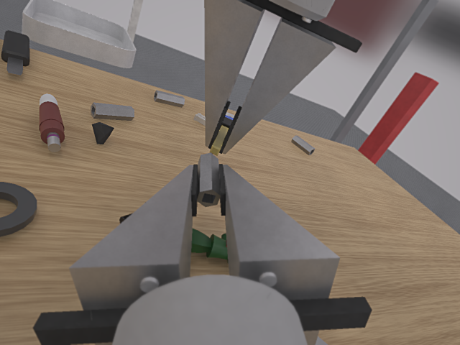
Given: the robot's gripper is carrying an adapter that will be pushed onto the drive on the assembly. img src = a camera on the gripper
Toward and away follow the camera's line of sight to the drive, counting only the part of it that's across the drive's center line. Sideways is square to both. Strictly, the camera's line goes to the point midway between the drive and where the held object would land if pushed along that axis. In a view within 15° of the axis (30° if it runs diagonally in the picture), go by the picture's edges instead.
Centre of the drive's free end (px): (214, 151)
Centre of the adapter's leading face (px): (208, 160)
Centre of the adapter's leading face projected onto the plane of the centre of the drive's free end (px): (210, 155)

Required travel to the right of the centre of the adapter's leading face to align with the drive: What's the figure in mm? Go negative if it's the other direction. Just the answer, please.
1.4

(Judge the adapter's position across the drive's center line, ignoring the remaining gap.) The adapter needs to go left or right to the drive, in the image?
Right

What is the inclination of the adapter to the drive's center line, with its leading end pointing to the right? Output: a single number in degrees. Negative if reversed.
-14

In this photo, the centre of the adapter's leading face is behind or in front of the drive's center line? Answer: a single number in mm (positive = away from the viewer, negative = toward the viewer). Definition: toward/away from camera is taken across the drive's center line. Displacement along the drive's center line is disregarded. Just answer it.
4.2

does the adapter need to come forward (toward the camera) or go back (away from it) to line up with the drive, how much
forward, 4.2 mm

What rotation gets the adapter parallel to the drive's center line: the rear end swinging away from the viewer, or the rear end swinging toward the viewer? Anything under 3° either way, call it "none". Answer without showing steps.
Toward
